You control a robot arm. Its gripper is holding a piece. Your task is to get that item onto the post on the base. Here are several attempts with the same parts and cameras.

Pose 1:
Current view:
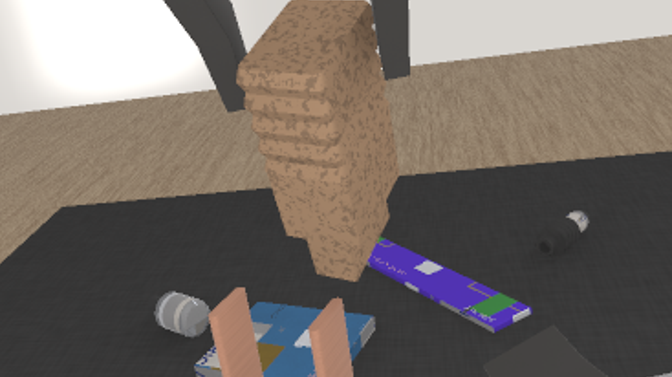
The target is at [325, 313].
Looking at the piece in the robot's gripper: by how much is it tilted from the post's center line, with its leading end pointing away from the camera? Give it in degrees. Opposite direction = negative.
20
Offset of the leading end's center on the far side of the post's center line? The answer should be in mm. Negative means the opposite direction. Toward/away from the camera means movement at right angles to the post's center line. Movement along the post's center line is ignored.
31.2
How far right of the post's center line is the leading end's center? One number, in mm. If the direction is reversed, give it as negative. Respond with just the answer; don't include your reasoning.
12.8
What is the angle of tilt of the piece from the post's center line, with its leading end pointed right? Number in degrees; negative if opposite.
4
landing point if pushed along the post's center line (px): [356, 265]

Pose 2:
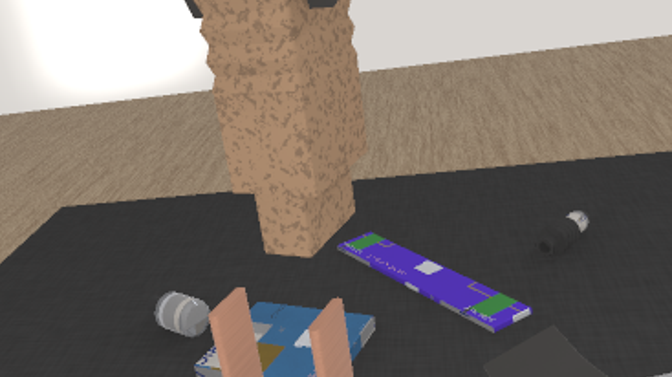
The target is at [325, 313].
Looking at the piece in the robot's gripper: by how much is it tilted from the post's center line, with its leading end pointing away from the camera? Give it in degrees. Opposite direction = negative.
0
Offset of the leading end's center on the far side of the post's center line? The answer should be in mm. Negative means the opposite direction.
-0.2
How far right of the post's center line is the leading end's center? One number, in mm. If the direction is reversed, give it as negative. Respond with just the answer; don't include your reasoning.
-0.1
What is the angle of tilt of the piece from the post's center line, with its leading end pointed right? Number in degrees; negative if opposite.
0
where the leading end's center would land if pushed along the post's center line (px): [325, 314]

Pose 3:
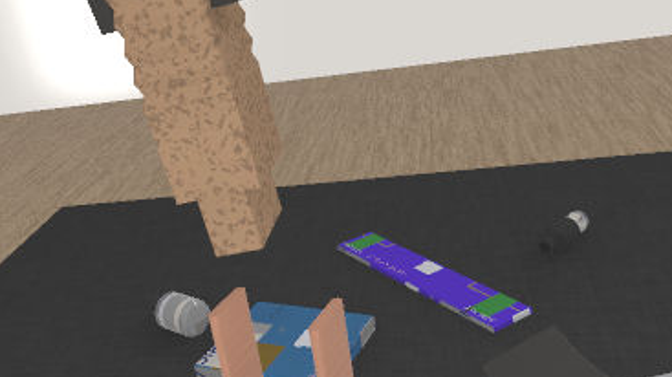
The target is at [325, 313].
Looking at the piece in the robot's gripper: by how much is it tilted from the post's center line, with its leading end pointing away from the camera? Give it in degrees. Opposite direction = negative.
-3
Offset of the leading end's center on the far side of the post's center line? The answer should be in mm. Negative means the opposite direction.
15.5
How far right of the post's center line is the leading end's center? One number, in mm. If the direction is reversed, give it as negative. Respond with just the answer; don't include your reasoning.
-19.2
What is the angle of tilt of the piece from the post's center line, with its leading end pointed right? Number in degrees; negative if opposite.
6
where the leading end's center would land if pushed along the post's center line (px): [264, 301]

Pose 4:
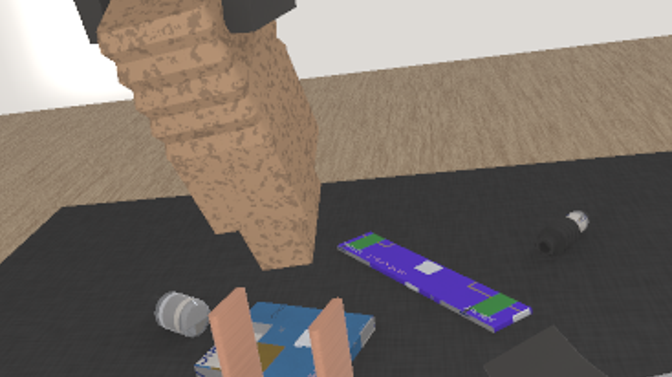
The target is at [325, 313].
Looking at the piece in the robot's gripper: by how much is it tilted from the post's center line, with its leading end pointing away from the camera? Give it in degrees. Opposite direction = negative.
21
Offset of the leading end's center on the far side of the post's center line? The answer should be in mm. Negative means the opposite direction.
-2.2
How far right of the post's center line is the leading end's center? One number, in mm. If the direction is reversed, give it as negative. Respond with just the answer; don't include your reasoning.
-5.7
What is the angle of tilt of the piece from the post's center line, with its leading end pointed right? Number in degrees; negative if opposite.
12
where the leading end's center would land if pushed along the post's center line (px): [308, 320]

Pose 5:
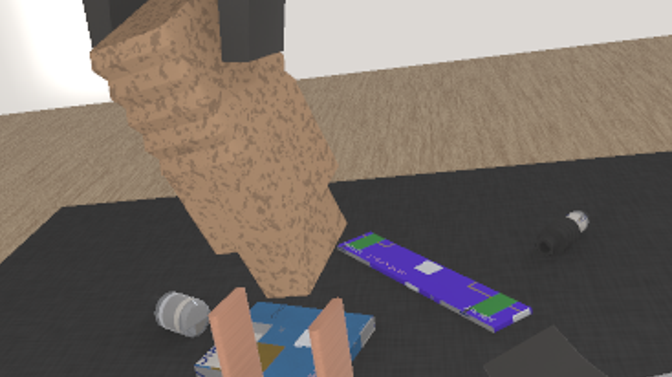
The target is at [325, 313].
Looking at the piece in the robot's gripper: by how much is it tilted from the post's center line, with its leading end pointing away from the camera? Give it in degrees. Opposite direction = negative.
7
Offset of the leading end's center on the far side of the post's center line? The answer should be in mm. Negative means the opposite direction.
-4.8
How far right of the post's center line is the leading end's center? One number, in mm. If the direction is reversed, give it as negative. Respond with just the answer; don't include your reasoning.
-2.7
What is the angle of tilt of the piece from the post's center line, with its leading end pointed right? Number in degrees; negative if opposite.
18
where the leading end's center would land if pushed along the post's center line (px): [318, 322]
